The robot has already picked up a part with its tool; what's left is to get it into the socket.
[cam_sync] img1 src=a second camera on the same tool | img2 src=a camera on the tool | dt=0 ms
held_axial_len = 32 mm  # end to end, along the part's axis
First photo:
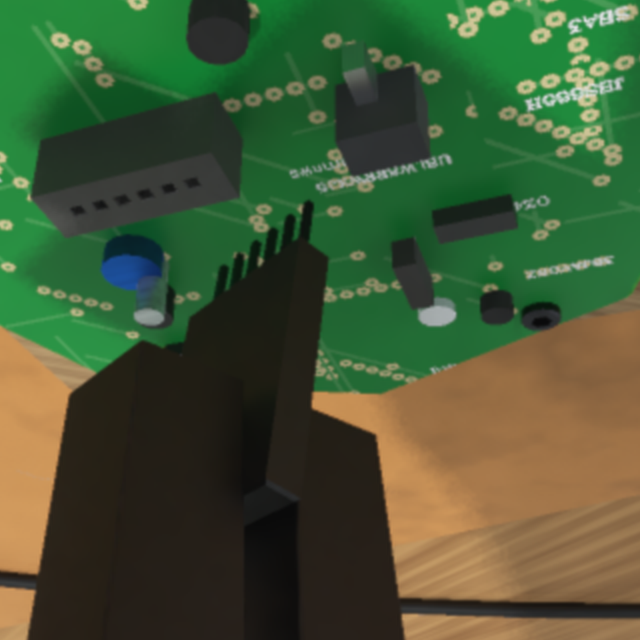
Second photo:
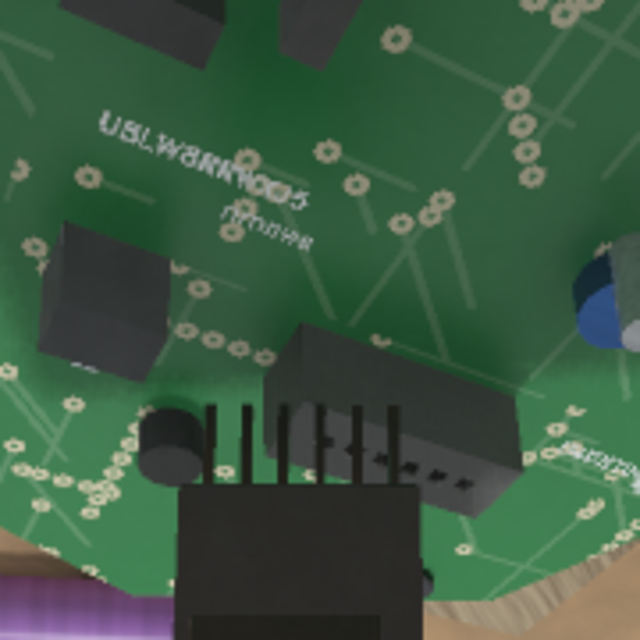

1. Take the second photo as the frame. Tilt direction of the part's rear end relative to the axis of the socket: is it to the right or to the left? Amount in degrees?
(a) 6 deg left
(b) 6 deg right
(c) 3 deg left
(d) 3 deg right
c
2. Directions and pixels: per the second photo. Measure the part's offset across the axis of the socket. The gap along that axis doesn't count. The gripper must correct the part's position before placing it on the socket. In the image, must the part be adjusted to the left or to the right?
To the right
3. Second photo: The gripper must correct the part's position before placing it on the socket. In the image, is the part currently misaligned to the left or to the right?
To the left
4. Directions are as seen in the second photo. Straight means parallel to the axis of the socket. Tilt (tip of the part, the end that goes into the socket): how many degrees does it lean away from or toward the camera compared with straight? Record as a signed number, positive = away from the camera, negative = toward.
-9°
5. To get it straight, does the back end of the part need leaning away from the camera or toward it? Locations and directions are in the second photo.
Toward the camera
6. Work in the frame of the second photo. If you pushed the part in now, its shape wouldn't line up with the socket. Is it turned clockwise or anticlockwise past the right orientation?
It's turned anticlockwise past it.
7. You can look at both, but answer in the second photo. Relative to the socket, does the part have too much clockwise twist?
No.
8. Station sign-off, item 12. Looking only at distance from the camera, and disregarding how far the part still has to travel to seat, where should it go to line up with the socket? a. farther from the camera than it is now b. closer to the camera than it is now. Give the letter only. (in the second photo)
a
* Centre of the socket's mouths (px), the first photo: (134, 197)
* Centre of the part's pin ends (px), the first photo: (264, 236)
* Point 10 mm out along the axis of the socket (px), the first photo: (124, 281)
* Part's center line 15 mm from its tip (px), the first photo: (244, 355)
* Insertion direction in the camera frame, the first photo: [0.05, -0.87, 0.49]
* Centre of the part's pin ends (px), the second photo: (302, 407)
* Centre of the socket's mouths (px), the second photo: (396, 464)
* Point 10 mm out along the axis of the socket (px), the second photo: (404, 573)
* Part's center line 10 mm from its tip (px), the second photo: (300, 539)
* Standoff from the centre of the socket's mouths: 3 mm
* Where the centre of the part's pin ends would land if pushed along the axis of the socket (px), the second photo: (301, 371)
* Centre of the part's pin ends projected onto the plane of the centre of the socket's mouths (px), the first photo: (265, 211)
